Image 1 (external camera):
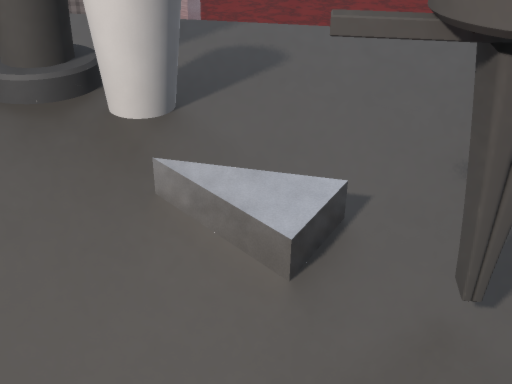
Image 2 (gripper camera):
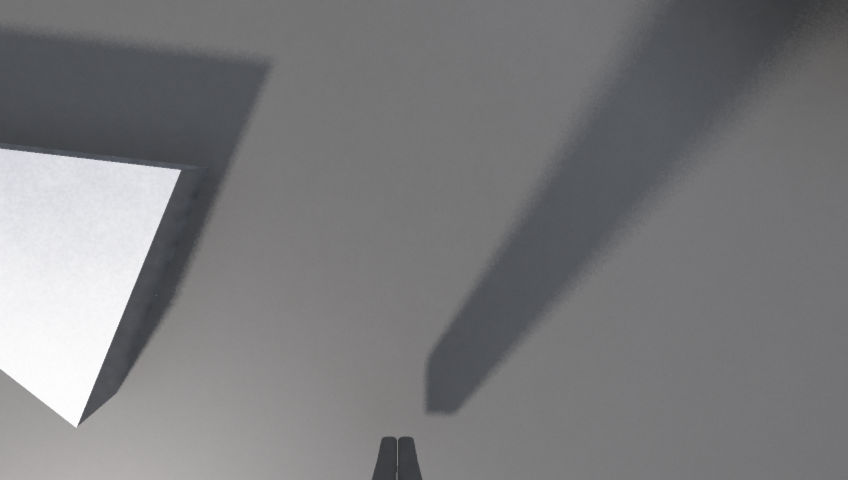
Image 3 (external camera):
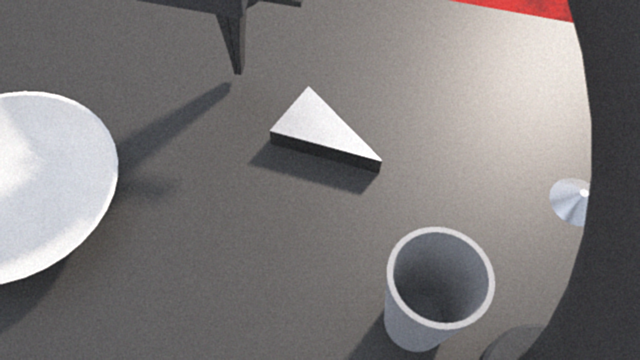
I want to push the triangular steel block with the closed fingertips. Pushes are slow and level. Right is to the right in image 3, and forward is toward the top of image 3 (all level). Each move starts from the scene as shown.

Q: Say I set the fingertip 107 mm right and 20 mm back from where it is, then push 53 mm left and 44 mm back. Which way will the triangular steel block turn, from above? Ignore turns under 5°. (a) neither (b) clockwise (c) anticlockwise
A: c

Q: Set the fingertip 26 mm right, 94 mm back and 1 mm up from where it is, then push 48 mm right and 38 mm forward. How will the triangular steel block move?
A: It slides, and turns clockwise by about 35° (seen from above).

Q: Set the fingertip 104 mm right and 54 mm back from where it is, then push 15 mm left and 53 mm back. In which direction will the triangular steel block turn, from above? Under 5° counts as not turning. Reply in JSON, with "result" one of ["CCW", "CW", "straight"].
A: {"result": "CW"}

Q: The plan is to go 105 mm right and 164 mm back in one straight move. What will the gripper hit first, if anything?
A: The triangular steel block

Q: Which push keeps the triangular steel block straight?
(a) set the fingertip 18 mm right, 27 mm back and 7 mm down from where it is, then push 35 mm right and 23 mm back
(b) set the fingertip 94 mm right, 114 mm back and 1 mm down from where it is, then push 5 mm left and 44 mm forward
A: (a)

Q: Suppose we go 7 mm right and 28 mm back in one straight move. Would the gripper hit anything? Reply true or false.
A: false

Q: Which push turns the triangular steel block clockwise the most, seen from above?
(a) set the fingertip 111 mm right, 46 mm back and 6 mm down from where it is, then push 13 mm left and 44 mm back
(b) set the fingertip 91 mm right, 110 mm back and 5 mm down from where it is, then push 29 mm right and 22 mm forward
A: (a)
